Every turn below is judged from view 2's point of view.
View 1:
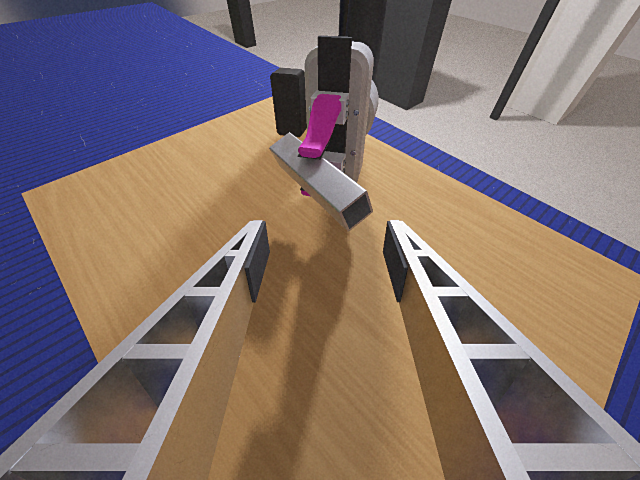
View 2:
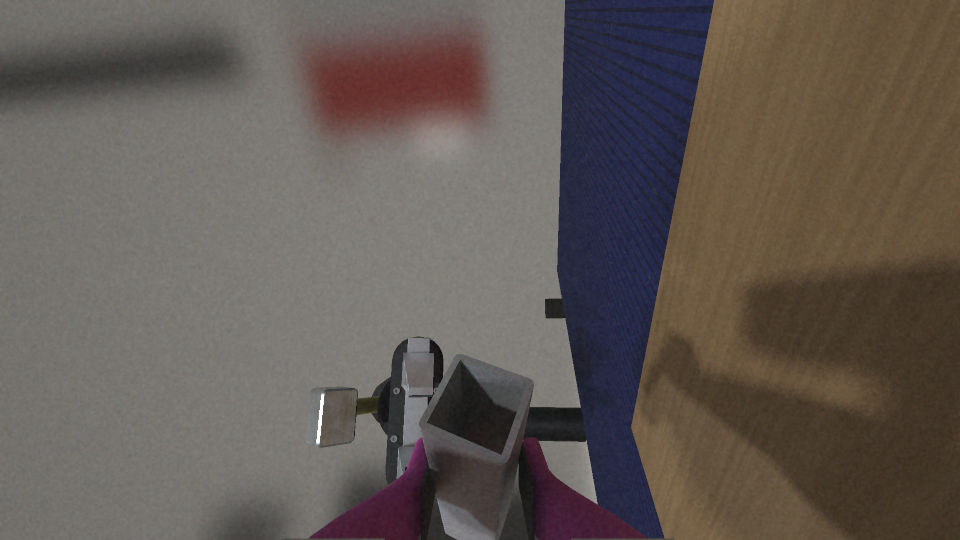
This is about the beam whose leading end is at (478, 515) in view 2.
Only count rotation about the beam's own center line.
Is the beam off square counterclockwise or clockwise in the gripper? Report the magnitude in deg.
22.8° clockwise
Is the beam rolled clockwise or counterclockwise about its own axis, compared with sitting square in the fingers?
clockwise
